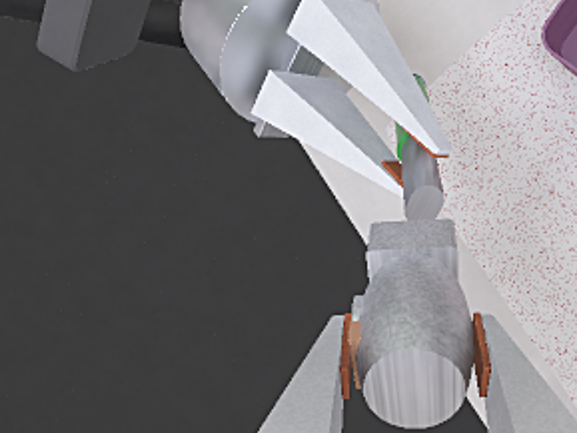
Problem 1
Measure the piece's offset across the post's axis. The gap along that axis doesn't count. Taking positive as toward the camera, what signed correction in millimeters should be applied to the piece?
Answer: +2 mm

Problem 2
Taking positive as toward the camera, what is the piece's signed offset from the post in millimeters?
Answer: -2 mm

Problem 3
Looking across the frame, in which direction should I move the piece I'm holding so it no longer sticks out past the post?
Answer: To the right.

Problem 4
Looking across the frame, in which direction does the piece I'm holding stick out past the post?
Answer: To the left.

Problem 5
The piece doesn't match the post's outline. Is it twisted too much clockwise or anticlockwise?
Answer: anticlockwise

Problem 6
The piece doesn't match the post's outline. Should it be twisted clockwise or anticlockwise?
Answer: clockwise

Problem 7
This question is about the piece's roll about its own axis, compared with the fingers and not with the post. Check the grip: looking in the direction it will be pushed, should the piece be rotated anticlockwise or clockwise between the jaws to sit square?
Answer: It should be rotated clockwise between the jaws.

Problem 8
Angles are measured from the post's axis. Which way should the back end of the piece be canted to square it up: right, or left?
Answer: It should be canted right.

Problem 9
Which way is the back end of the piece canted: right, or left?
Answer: It's canted left.
